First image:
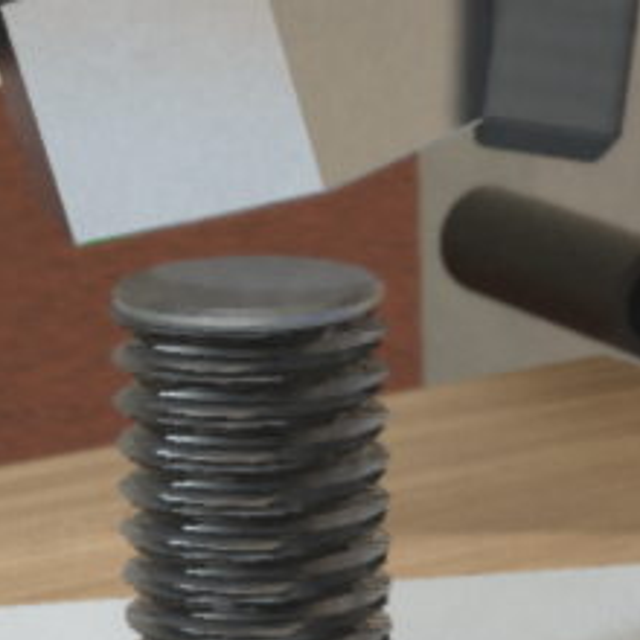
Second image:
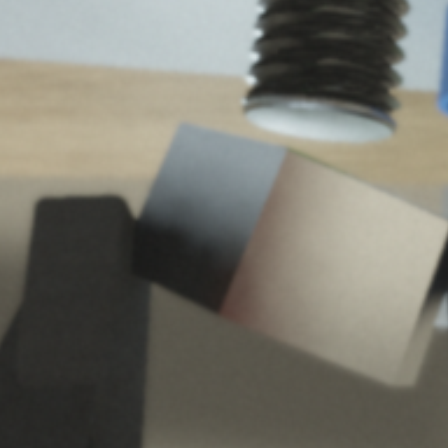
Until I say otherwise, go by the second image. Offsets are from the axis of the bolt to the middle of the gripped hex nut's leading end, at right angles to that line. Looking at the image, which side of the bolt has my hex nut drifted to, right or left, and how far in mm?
Right, 2 mm

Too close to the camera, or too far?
Too close.

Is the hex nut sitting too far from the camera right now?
No

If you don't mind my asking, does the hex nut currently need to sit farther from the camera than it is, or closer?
farther

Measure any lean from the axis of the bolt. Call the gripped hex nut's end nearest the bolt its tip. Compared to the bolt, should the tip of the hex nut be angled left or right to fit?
Left.

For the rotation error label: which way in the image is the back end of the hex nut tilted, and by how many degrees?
Left, 15°
